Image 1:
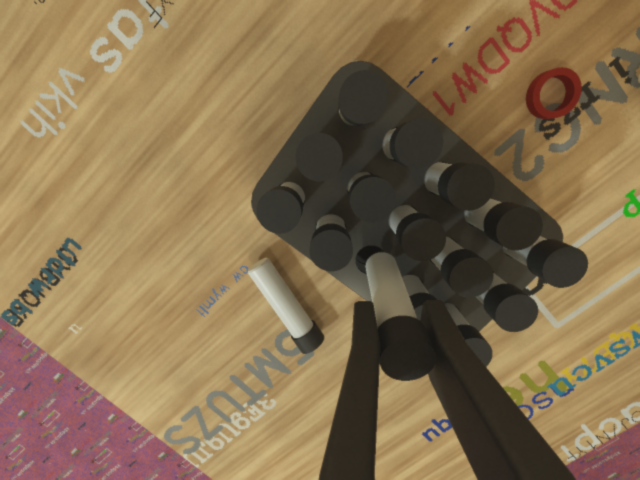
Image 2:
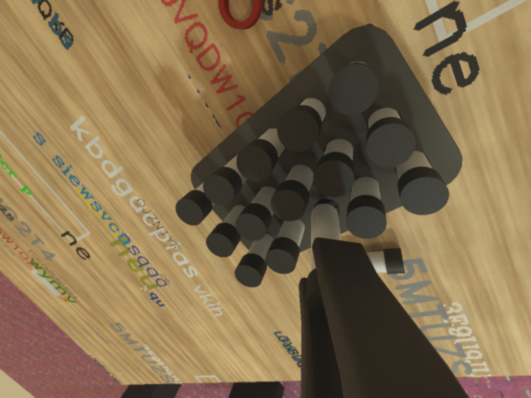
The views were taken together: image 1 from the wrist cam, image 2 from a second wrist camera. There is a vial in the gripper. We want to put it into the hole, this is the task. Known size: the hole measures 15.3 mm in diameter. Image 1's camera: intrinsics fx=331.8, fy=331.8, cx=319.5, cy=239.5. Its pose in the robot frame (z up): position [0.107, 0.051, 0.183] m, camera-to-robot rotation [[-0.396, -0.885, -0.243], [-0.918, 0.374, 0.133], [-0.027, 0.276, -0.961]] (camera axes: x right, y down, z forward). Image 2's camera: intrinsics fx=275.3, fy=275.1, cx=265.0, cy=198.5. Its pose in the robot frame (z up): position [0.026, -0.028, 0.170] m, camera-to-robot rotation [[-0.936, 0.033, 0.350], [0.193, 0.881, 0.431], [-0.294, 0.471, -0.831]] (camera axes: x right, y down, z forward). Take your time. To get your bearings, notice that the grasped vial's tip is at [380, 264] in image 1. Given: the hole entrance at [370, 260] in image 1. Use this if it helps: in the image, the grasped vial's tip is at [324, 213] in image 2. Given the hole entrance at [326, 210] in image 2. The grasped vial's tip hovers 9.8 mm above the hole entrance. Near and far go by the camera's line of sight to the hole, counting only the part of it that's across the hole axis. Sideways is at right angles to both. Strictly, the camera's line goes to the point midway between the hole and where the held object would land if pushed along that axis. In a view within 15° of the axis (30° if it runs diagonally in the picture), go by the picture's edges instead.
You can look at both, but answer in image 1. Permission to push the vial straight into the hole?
Not yet. Tilt the vial's rear end 3.4° right and 8.2° towards the camera, pivoting on its tip. Move the vial 4 mm left. Then guide it straight in.
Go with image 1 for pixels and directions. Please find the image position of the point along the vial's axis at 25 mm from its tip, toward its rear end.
[389, 295]
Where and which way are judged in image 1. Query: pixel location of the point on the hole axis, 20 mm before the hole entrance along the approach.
[376, 275]
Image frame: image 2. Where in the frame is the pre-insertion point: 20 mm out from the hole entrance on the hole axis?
[322, 229]
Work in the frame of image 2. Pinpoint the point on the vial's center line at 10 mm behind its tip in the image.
[324, 224]
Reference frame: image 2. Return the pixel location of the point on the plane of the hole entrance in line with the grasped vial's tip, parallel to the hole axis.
[326, 204]
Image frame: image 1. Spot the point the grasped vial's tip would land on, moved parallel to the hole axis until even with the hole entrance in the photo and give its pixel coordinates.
[377, 257]
